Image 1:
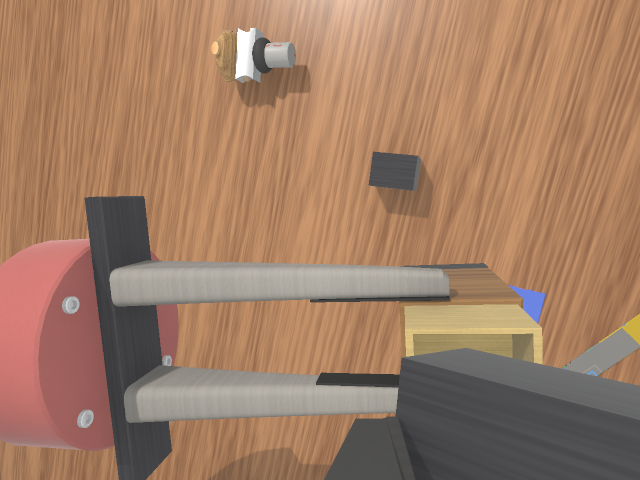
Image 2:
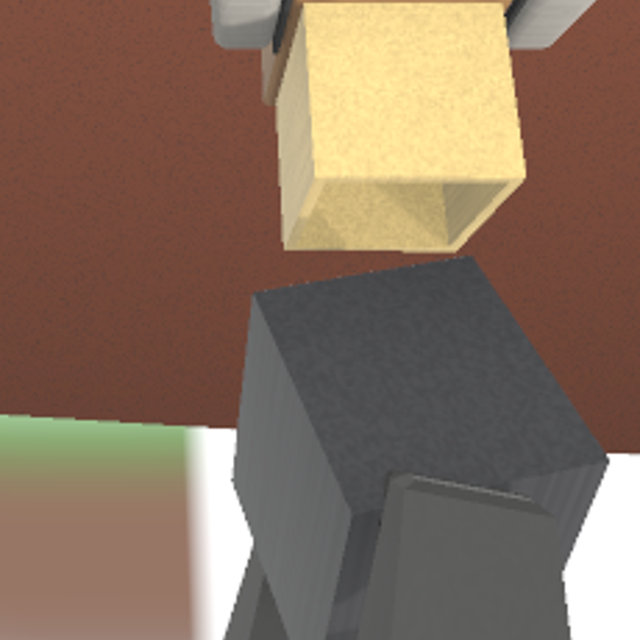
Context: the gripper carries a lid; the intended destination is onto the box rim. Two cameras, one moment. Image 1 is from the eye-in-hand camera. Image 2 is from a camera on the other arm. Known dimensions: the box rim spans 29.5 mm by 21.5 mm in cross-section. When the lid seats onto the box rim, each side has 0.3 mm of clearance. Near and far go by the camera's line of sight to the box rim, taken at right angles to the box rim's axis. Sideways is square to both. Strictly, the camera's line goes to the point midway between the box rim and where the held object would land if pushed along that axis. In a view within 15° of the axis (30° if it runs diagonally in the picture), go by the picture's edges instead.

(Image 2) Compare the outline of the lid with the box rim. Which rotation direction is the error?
Clockwise
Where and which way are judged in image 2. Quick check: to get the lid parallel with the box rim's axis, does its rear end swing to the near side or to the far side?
Far side
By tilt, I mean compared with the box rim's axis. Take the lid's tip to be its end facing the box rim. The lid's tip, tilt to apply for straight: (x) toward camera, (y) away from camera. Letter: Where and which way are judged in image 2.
x
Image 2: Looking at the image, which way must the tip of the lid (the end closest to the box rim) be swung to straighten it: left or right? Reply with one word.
right
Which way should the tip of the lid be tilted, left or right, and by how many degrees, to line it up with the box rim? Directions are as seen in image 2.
Right, 20 degrees
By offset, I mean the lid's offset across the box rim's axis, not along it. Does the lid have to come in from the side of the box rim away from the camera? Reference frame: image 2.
Yes
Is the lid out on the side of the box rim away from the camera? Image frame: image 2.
Yes
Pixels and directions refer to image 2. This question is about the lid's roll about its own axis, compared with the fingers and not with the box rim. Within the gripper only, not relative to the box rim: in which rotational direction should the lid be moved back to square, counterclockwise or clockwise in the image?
Counterclockwise
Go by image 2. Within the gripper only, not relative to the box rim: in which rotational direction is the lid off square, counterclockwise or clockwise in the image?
Clockwise
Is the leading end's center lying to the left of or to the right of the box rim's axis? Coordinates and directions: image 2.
Left
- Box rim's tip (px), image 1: (472, 373)
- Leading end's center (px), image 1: (547, 435)
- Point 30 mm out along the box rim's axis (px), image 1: (503, 454)
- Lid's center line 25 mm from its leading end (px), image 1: (503, 472)
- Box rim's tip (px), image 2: (392, 217)
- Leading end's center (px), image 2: (344, 372)
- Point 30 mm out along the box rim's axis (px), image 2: (417, 496)
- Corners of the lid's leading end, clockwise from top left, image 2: (251, 290), (470, 253), (421, 440), (230, 479)
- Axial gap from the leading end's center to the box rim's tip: 15.6 mm
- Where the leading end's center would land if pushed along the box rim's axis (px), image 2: (335, 242)
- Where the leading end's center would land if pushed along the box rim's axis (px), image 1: (524, 395)
